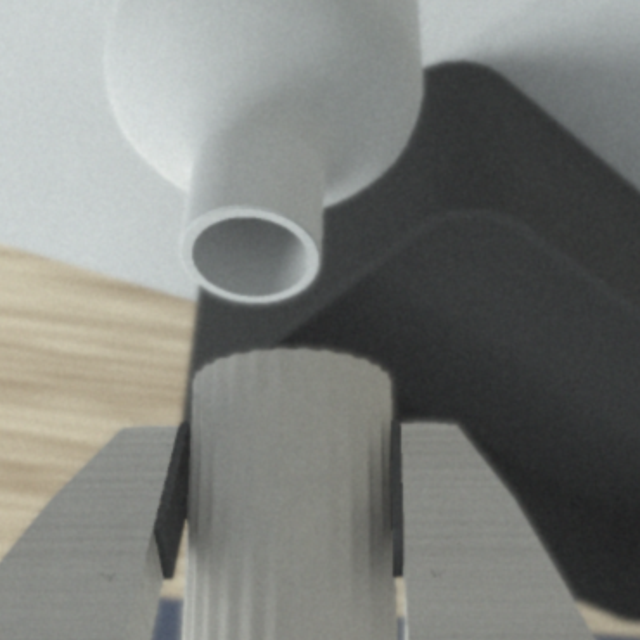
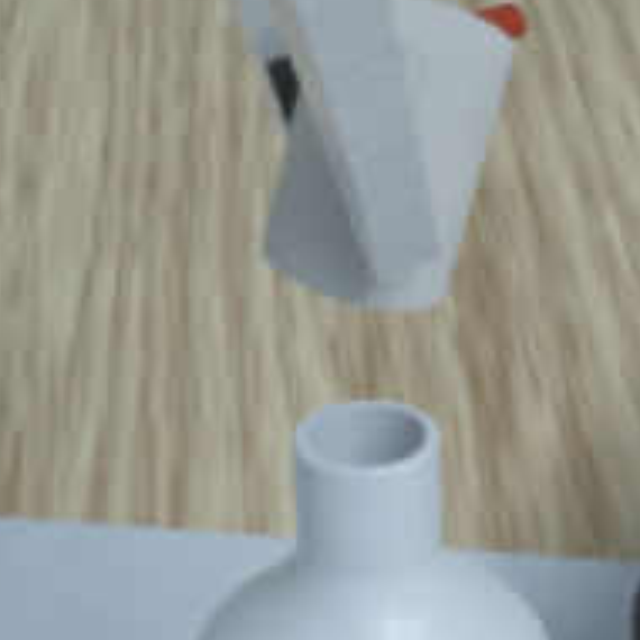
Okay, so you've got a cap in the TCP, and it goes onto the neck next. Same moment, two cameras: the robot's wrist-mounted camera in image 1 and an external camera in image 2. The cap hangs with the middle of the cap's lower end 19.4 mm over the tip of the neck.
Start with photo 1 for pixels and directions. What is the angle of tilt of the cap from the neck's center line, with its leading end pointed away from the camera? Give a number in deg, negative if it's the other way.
-16
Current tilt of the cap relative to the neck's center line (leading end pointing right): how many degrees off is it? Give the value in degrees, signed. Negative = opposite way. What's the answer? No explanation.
-3
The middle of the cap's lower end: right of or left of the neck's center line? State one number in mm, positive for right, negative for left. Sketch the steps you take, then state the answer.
Leading end at (293, 384), neck at (250, 258)
Gap along the axis ≈ 19.4 mm
Pushed straight on, it lands at (299, 262)
Its miss has a component of 48.6 px right
Scale that way ≈ 7.88 px/mm
Offset = 48.6 / 7.88 = 6.2 mm
=> 6.2
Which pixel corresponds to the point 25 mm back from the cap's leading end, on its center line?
(291, 602)
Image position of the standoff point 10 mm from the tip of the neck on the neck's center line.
(245, 318)
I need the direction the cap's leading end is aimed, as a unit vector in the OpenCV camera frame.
[-0.03, -0.94, 0.35]
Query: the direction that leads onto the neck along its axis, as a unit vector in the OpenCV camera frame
[-0.02, -0.80, 0.60]
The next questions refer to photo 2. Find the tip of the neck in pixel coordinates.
(366, 435)
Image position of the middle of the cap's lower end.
(353, 269)
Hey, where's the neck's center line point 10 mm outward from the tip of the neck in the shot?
(364, 362)
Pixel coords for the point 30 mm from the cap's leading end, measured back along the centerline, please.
(417, 31)
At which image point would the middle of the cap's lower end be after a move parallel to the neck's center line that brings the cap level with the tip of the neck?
(357, 410)
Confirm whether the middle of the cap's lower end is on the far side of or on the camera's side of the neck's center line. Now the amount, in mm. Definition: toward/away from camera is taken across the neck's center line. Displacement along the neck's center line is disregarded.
far side, 6.1 mm
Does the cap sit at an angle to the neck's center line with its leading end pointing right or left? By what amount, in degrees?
left, 16°
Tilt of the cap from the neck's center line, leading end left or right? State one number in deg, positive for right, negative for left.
-16
